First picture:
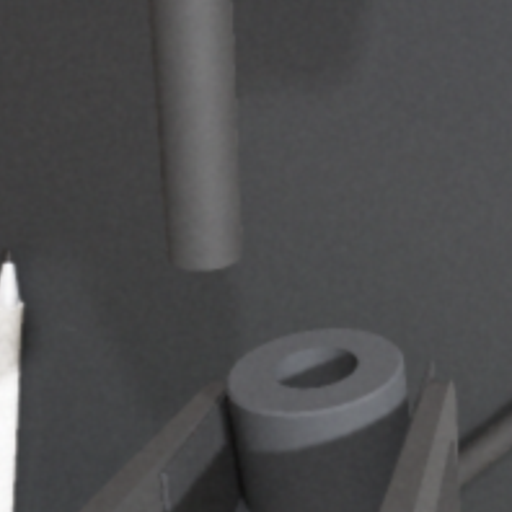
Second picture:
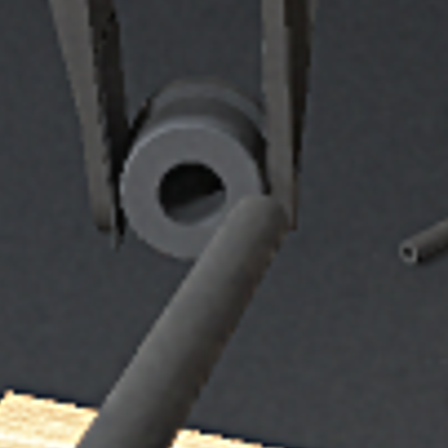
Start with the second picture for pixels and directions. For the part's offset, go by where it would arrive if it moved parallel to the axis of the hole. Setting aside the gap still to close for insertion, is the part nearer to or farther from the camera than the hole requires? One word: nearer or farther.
nearer

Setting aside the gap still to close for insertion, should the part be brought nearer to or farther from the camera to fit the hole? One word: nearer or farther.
farther

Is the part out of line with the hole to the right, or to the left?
right

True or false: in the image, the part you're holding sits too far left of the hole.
False

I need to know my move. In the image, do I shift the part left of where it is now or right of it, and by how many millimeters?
Left of it, 10 mm

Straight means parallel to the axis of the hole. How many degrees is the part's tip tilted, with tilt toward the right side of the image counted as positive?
7.0°

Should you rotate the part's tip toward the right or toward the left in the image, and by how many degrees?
Toward the left, 7.0°
